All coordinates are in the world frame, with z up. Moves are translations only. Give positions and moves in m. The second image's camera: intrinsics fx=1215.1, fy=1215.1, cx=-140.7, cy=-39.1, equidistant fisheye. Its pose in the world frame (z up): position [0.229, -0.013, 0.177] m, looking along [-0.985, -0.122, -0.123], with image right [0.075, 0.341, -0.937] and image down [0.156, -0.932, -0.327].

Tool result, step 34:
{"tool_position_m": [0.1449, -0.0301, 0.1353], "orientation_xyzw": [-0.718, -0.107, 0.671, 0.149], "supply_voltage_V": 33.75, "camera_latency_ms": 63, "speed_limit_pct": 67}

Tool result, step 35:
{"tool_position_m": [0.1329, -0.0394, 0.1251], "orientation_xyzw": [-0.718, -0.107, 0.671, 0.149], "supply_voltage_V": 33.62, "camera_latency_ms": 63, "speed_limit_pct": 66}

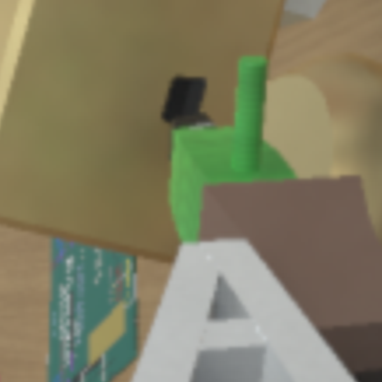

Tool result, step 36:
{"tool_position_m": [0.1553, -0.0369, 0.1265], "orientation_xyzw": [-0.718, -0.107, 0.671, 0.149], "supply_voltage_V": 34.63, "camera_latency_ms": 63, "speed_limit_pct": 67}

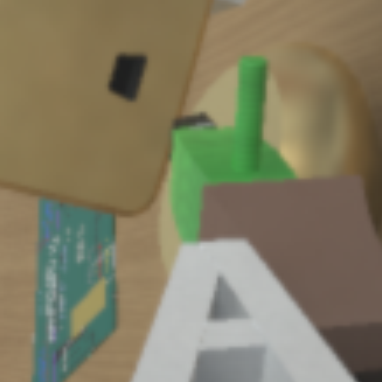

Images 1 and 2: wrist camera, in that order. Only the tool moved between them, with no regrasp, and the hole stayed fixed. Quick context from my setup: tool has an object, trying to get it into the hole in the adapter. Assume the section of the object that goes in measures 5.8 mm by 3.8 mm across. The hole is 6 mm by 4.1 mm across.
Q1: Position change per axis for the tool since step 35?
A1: [0.0224, 0.0025, 0.0014]
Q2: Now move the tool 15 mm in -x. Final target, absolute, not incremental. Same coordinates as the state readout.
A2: [0.1403, -0.0369, 0.1265]
